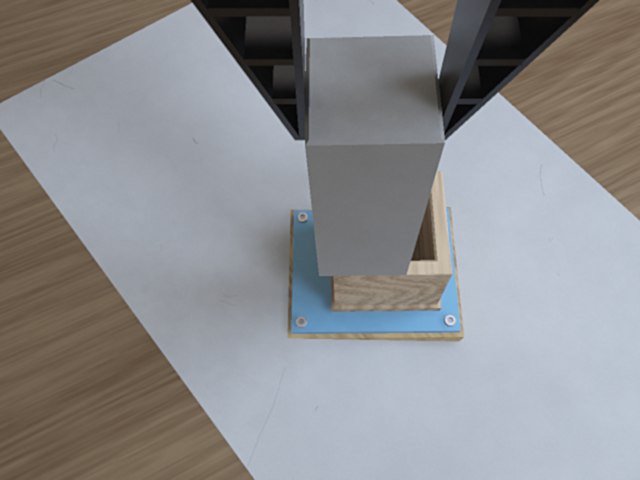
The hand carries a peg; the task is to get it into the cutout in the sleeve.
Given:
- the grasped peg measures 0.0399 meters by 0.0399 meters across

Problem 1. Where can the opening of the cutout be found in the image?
(389, 221)
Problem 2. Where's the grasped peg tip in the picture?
(361, 236)
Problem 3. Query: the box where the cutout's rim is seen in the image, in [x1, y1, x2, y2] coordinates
[347, 183, 435, 260]
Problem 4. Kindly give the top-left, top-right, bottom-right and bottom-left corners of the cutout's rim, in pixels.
(347, 185), (428, 183), (435, 259), (348, 260)
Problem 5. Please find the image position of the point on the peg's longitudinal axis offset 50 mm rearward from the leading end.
(365, 185)
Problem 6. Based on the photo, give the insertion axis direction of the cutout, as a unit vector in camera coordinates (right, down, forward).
[0.04, 0.41, 0.91]
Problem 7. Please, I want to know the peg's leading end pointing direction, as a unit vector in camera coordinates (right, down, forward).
[0.04, 0.41, 0.91]
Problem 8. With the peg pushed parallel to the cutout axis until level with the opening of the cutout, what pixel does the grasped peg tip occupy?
(361, 242)
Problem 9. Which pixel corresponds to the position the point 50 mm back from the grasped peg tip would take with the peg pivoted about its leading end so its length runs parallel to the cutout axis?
(364, 186)
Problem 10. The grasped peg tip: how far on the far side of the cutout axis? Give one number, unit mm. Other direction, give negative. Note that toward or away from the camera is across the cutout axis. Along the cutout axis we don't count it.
-13.2
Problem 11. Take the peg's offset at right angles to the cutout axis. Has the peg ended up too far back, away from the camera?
No
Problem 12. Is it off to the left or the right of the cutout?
left
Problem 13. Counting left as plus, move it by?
-12.7 mm
